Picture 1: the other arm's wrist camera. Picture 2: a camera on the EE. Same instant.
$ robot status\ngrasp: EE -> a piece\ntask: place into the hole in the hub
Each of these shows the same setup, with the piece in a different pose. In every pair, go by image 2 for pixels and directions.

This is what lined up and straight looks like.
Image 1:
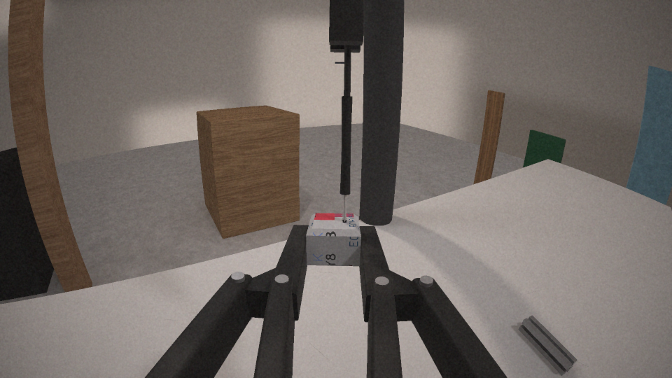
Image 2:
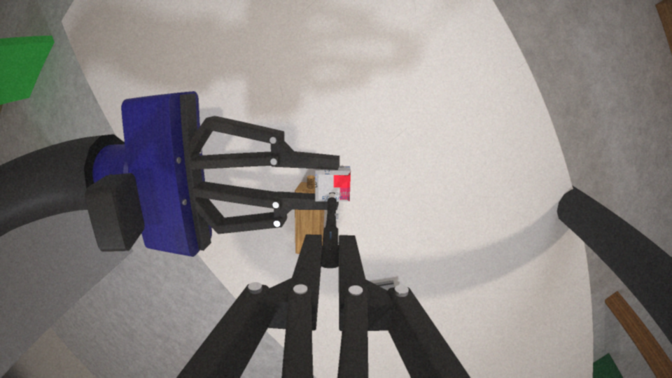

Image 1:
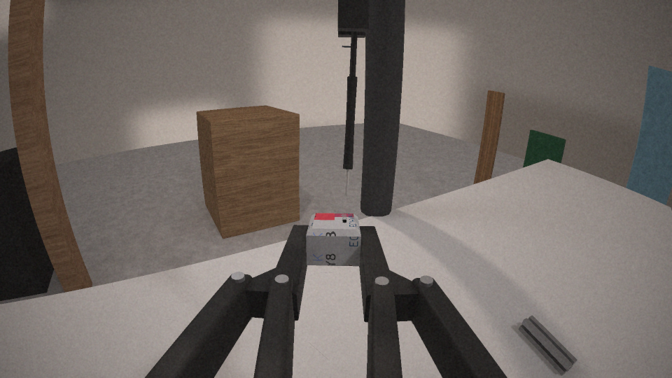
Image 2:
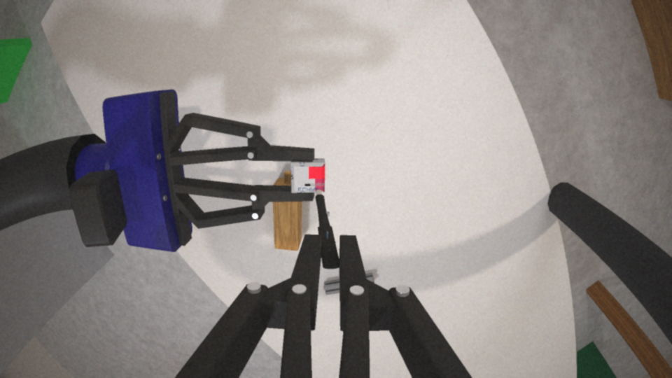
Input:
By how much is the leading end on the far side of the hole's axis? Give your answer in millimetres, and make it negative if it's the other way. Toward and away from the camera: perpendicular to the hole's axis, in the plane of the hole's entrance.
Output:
0.7

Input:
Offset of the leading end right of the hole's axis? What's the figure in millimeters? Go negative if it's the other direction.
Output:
7.6

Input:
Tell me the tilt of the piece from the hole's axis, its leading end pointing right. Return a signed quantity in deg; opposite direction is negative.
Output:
-2.5

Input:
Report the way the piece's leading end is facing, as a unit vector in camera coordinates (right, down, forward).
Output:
[-0.11, -0.36, 0.93]

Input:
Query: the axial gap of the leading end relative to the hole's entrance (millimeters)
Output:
9.4 mm

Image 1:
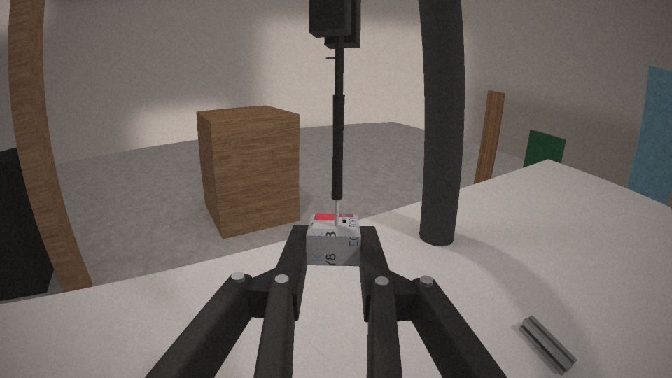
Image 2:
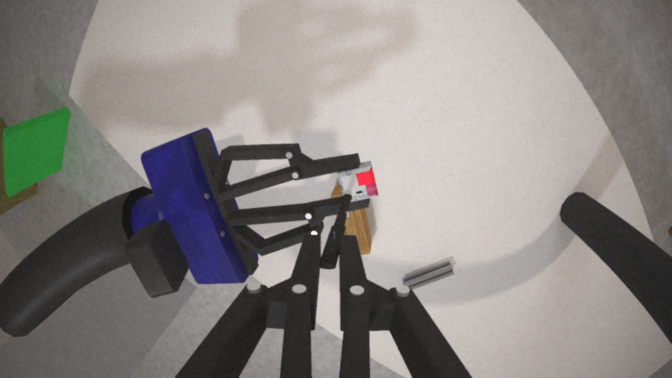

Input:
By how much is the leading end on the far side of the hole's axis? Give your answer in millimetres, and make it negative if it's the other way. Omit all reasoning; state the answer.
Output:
-1.8

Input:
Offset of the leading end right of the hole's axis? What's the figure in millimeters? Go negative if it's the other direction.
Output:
-6.6

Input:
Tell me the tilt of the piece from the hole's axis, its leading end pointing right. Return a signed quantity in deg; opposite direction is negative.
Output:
4.8

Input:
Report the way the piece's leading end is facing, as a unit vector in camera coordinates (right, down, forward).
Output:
[0.15, -0.37, 0.92]

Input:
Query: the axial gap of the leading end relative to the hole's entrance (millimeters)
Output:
0.2 mm

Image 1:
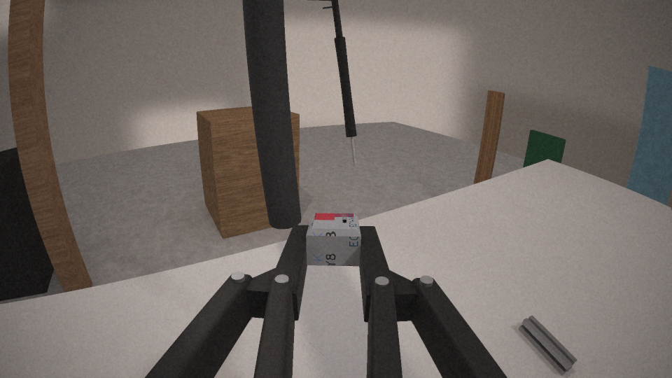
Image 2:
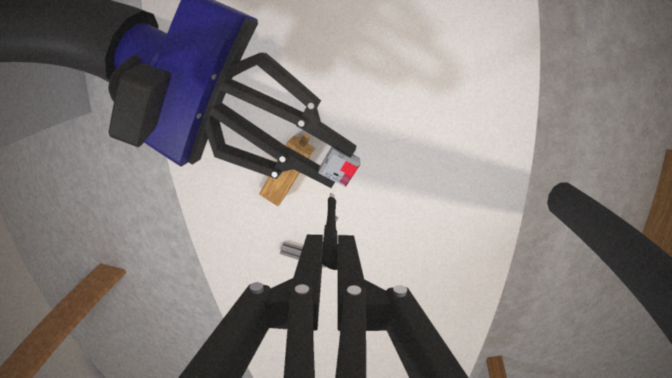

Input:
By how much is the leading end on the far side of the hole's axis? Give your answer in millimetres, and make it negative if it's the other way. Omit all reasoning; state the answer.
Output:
3.4

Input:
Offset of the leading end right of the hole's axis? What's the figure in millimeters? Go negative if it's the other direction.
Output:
-1.5

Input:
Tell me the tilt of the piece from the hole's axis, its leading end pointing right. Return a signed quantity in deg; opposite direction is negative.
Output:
-1.1

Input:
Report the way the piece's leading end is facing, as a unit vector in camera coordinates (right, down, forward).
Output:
[0.00, -0.33, 0.94]

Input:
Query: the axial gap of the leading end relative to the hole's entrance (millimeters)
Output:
24.6 mm
